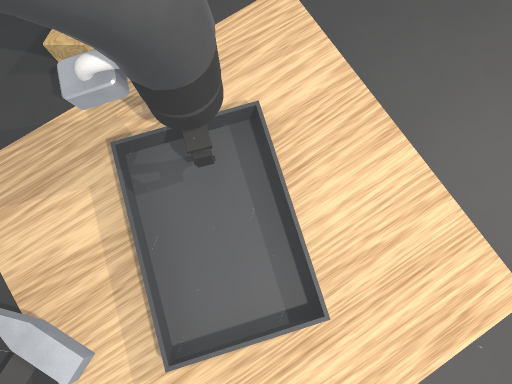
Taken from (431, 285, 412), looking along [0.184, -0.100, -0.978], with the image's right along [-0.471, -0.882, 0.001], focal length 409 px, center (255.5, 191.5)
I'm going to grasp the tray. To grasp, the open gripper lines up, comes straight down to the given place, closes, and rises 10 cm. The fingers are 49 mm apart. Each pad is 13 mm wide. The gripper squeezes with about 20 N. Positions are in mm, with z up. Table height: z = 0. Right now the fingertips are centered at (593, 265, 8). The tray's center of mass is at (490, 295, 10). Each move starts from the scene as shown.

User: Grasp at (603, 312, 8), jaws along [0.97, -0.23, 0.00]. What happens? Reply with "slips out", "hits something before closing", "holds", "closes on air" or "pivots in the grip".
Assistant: holds

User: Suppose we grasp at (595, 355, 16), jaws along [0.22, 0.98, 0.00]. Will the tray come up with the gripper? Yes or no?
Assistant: Yes

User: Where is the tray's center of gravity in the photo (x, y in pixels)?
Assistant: (217, 230)

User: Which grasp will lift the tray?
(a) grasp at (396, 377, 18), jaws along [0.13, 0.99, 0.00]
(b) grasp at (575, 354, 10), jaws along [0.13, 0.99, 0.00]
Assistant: (b)

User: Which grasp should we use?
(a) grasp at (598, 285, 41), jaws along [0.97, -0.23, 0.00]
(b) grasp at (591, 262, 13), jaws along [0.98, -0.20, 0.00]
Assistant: (b)

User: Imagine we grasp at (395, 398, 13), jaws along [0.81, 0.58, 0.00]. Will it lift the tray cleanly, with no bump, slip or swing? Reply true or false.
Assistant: false

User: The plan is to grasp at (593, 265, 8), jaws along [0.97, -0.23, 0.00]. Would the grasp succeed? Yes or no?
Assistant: Yes
